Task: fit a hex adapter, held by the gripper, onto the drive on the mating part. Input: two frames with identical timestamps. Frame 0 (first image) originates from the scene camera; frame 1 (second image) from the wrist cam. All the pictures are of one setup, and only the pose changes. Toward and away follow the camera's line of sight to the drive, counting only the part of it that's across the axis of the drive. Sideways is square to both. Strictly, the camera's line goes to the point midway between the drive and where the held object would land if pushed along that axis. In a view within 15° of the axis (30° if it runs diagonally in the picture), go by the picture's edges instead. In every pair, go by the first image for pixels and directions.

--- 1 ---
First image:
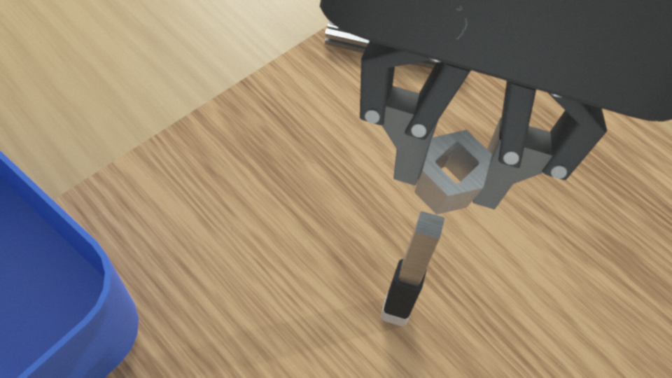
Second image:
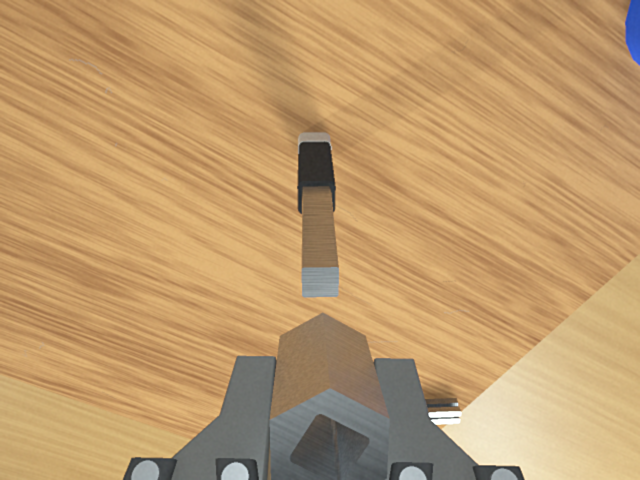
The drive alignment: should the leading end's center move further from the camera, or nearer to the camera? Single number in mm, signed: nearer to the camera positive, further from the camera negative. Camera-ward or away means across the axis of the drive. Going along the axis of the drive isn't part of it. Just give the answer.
+4
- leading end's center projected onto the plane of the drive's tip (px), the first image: (432, 214)
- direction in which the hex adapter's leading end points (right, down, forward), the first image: [0.04, 0.22, 0.98]

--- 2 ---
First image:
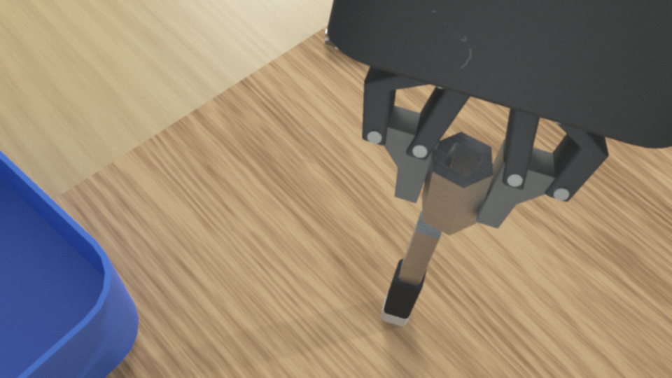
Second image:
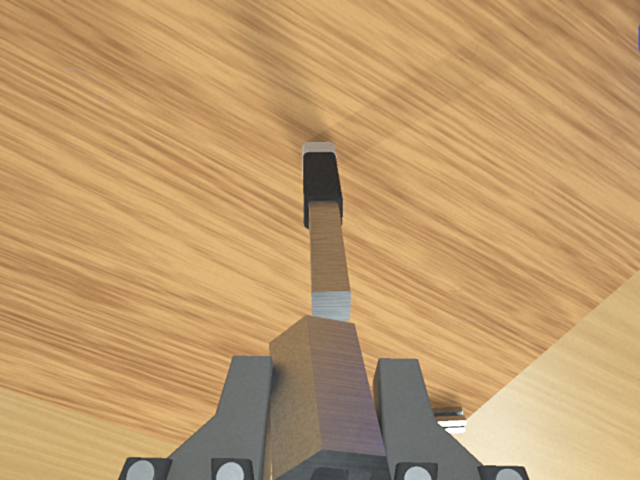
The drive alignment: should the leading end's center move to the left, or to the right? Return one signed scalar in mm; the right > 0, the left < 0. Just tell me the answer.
-4
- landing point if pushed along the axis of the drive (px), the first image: (440, 227)
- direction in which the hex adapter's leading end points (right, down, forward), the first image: [0.00, 0.53, 0.85]

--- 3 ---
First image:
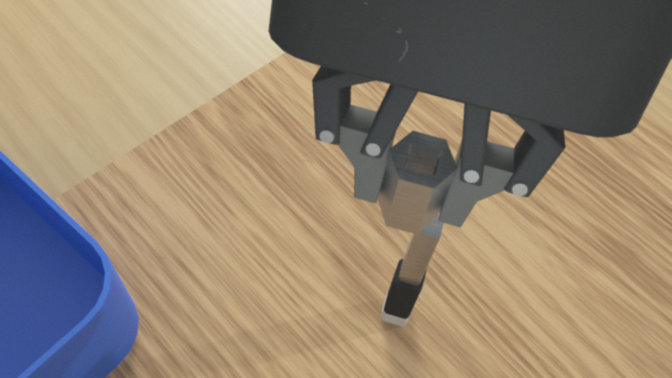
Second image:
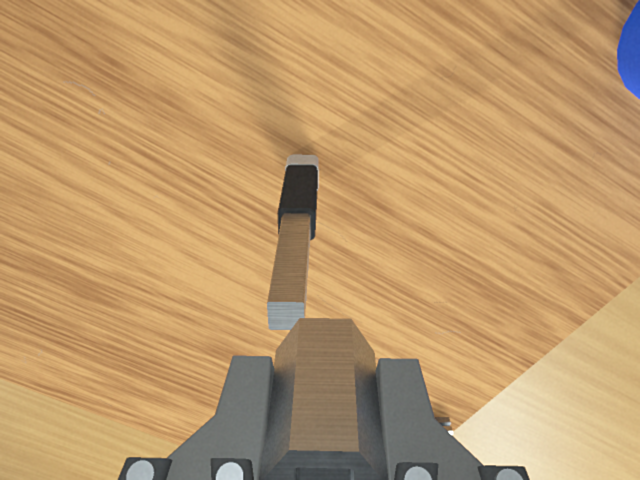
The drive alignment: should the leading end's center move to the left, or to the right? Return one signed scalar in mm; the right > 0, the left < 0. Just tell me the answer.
+10
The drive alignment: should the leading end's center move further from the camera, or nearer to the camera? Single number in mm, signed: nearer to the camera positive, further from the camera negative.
-7
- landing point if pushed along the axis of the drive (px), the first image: (400, 230)
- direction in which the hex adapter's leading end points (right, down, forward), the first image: [-0.06, 0.50, 0.86]

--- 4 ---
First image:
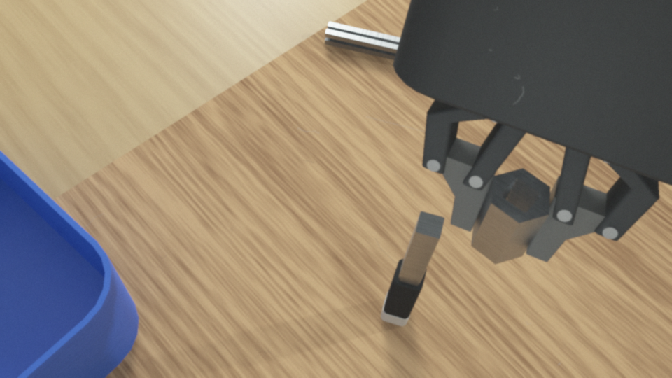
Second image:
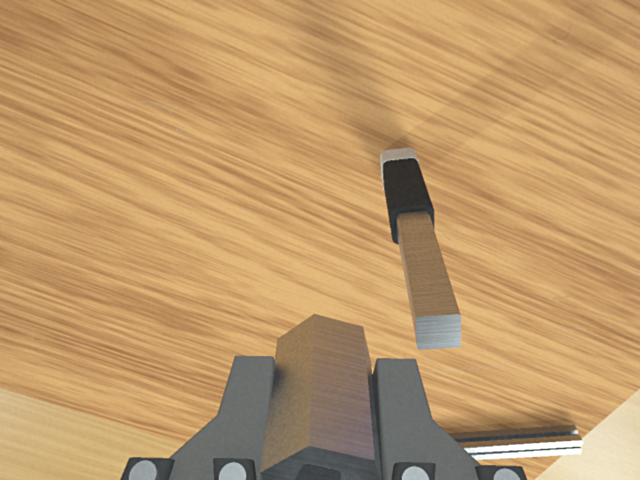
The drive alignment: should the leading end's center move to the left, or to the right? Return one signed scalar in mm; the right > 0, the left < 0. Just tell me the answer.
-24
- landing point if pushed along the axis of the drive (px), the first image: (496, 241)
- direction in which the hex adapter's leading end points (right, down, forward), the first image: [-0.04, 0.52, 0.85]

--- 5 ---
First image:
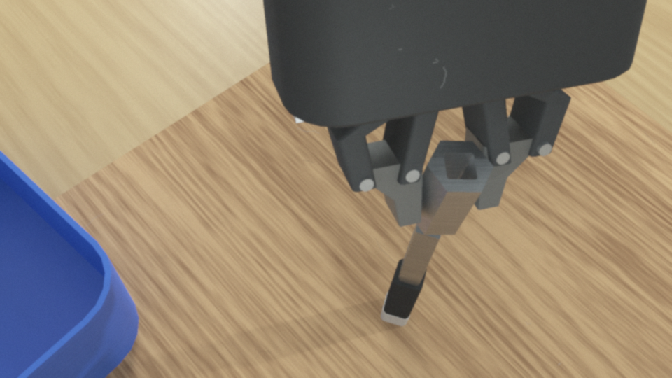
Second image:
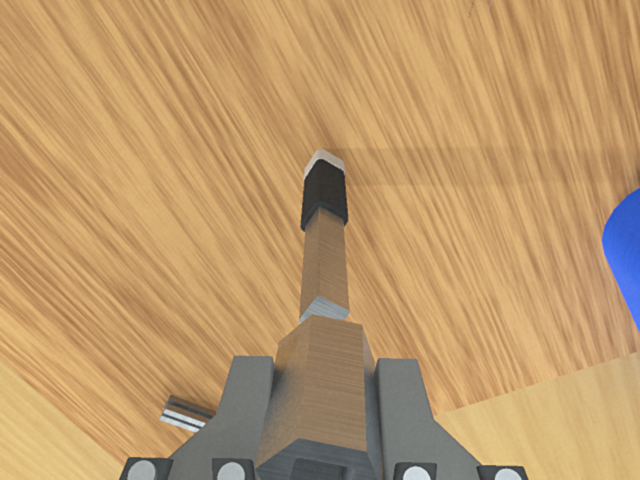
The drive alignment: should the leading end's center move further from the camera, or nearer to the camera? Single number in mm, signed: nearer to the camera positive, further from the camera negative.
-1
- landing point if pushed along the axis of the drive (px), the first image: (429, 227)
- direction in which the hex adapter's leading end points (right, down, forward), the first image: [-0.11, 0.48, 0.87]

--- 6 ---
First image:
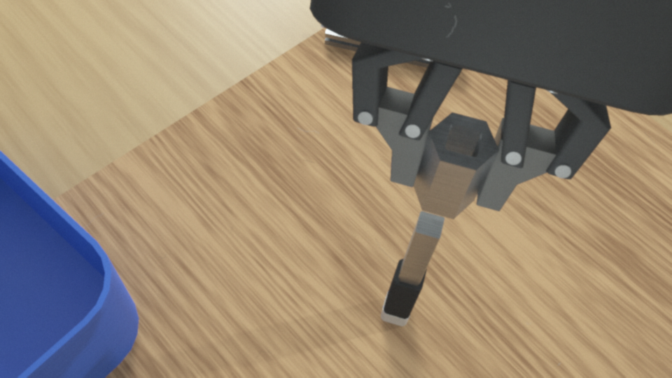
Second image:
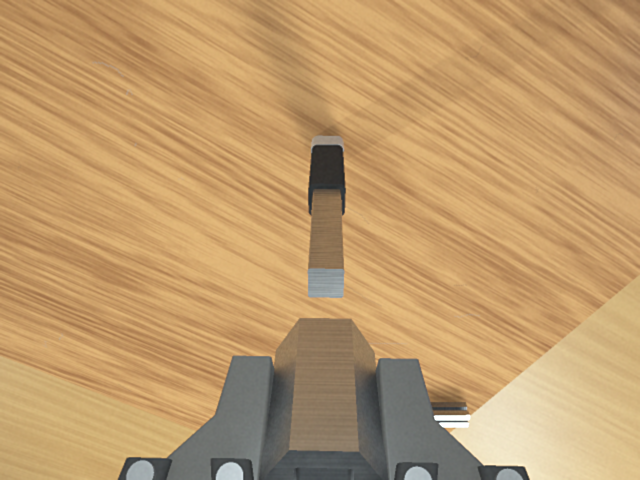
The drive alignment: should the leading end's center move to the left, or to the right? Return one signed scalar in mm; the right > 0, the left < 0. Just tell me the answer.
0
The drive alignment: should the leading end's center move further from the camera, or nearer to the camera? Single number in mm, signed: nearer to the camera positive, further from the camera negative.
0
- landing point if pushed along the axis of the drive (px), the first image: (430, 224)
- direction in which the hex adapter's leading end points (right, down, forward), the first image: [-0.06, 0.50, 0.86]
